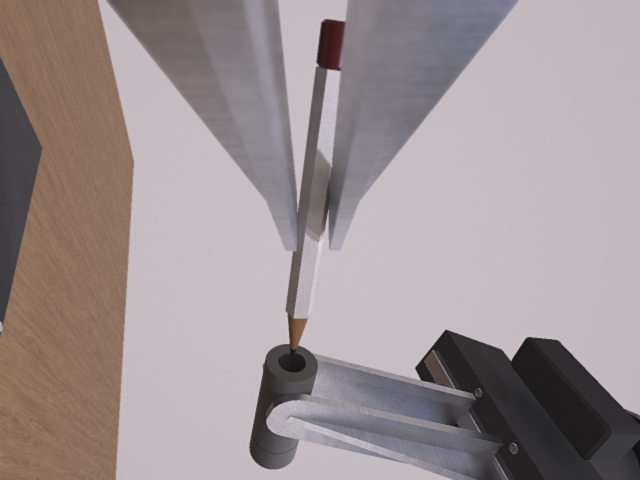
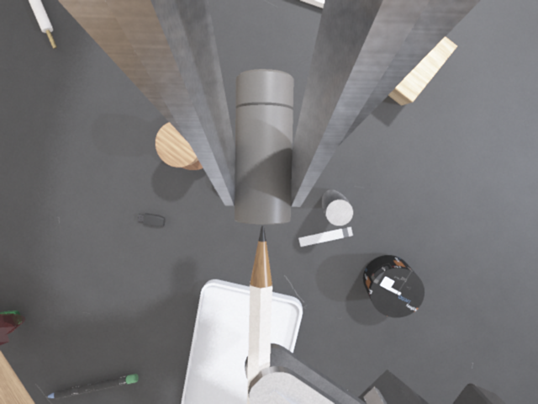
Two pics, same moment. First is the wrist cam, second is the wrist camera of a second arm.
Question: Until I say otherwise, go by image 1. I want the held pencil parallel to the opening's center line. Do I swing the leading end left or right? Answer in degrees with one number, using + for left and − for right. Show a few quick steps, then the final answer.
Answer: Leading end at x=292, y=357
50 mm back along its center line: x=307, y=252
If it were straight, that would be at x=315, y=253
The difference has a component of 8.5 px left
At about 2.8 px/mm, that's 8.5 / 2.8 = 3.0 mm
Its back end leans asin(3.0 / 50) = 3° that way, so its leading end points right
Answer: 3

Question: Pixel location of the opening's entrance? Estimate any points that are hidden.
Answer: x=292, y=361

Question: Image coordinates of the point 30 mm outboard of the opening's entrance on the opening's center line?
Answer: x=305, y=303

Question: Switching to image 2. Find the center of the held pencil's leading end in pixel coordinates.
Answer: x=262, y=226

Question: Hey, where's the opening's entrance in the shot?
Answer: x=262, y=220

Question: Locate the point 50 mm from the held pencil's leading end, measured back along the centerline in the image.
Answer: x=259, y=343

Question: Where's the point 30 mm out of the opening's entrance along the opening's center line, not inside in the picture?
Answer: x=261, y=294

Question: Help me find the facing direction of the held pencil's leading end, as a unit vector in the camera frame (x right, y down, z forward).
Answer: [0.03, -0.99, -0.13]

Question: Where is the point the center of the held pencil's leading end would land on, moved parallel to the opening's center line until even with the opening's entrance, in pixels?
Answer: x=262, y=220

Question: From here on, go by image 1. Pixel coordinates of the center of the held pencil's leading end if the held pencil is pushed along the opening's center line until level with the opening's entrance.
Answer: x=291, y=361
